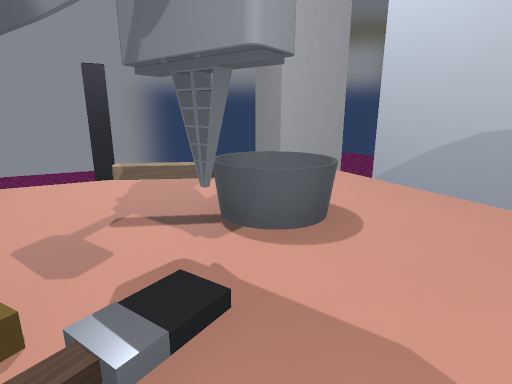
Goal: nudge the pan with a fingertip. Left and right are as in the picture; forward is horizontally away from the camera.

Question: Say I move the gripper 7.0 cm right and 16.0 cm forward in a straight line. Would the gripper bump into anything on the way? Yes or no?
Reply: Yes
